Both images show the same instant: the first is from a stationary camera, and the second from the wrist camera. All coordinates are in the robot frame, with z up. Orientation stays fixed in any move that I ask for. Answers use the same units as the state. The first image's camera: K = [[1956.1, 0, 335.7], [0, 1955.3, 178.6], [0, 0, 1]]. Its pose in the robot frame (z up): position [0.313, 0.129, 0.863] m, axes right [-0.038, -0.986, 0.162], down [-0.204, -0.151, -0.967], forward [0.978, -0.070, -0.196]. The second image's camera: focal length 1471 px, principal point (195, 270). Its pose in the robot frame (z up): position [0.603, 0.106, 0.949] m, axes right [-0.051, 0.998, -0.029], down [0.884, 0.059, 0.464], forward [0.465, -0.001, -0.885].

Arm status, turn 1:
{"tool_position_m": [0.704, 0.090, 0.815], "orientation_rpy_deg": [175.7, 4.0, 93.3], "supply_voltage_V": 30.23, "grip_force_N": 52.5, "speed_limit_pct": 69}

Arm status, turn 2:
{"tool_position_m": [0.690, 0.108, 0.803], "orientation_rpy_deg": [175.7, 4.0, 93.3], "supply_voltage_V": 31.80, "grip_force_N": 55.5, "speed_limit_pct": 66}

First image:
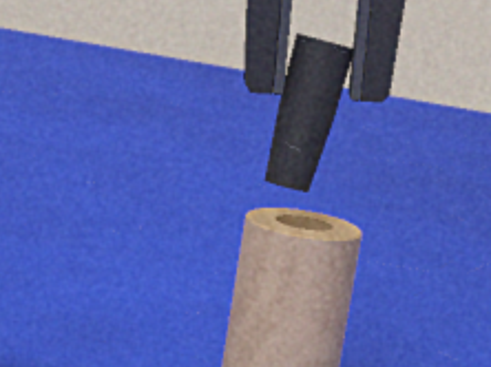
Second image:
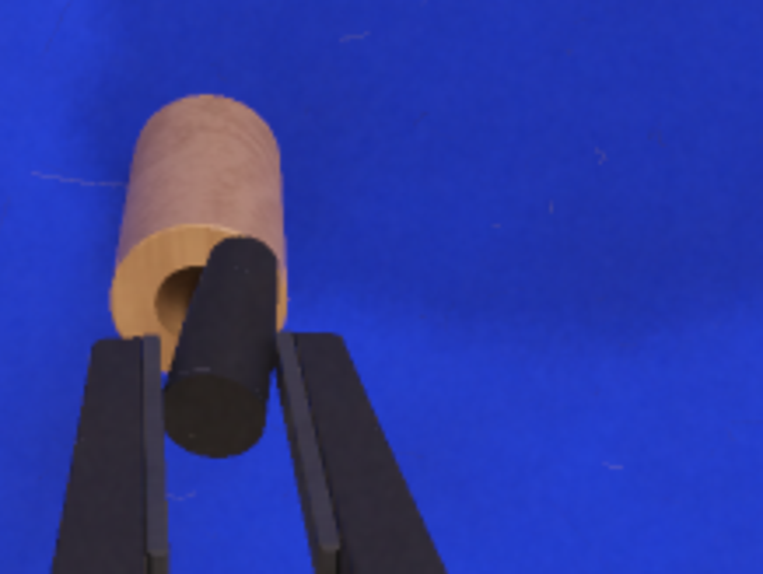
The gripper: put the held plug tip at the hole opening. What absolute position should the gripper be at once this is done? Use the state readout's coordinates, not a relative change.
[0.701, 0.103, 0.794]
